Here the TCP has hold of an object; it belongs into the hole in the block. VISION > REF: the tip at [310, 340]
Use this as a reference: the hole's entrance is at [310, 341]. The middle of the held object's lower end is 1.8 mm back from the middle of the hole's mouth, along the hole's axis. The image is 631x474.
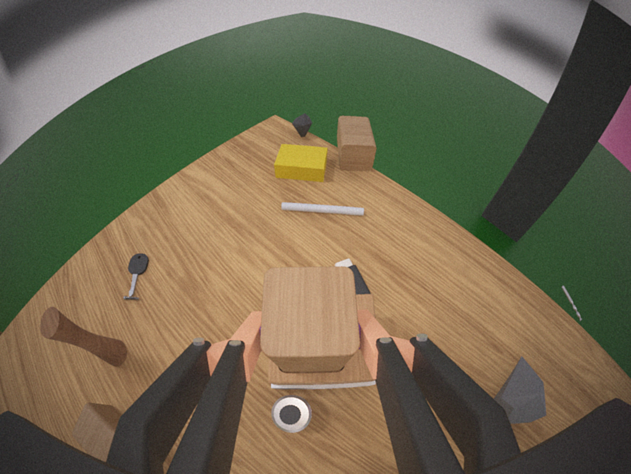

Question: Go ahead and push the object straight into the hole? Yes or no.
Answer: Yes. It's lined up and straight, so slide it straight in.
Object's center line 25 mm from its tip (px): [310, 331]
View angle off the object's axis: 11.9°
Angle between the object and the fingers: 36.0°
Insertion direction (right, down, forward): [-0.01, 0.56, 0.83]
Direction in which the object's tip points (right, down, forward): [-0.01, 0.55, 0.83]
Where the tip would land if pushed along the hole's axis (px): [310, 340]
